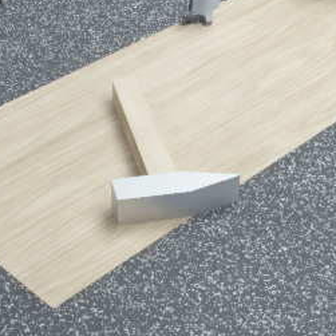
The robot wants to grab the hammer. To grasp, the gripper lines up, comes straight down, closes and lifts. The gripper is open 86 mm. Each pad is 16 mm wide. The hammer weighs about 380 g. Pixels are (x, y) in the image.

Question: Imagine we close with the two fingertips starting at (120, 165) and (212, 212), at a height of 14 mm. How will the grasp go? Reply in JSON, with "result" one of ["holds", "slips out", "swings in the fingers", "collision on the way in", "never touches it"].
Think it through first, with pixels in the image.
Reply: Way in: clear.
The fingers overlap it by 10 mm from their tips.
Width at the pads: 51 mm
Once gripped, the pads press on it about 35° from head-on.
Weight: about 380 g
Center of mass: (162, 189), 5 mm horizontally from the middle of where it's gripped
The pads can hold that.
Answer: {"result": "holds"}
